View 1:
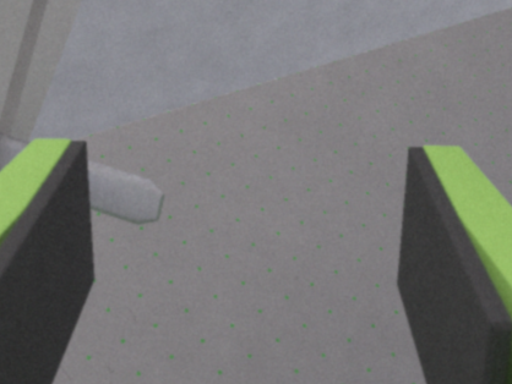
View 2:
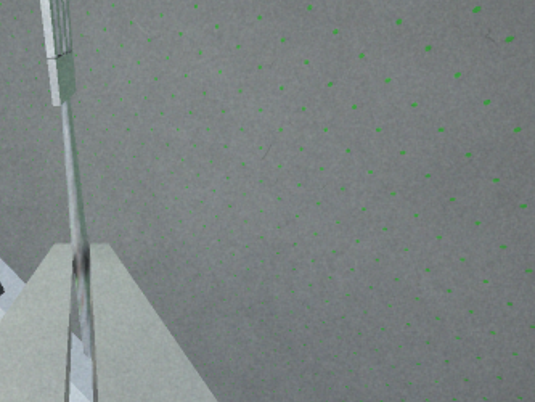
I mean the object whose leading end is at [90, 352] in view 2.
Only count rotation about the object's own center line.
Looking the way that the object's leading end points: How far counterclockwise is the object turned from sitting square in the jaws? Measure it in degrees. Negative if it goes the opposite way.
-11
